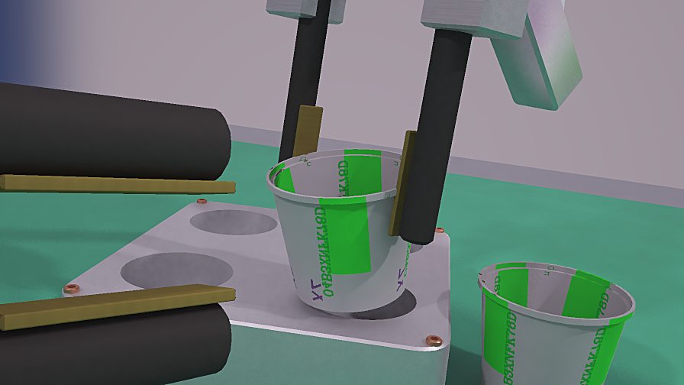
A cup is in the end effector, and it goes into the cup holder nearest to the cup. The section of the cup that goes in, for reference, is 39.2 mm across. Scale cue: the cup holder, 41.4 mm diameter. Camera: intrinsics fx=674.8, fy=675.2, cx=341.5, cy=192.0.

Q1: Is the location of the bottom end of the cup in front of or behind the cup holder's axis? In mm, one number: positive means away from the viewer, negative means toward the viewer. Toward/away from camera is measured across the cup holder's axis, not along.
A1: -3.9
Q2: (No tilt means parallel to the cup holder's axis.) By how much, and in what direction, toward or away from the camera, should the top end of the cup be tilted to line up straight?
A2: 7° away from the camera
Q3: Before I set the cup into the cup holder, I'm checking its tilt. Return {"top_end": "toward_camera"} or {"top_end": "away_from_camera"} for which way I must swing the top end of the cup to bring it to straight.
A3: {"top_end": "away_from_camera"}
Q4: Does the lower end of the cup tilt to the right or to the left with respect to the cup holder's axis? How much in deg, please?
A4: 7 degrees right
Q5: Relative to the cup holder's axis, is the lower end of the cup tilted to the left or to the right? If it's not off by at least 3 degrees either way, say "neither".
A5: Right
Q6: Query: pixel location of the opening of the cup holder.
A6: (359, 295)
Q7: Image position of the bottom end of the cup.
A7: (350, 284)
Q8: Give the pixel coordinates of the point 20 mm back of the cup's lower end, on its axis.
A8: (347, 232)
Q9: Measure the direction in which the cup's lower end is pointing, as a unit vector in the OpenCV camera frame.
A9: [0.05, 0.94, 0.34]
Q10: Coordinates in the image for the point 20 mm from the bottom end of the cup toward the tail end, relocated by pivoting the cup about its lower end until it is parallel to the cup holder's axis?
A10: (355, 230)
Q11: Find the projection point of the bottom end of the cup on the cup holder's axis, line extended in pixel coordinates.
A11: (361, 281)
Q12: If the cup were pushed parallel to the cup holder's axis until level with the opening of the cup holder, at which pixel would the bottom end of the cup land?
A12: (349, 298)
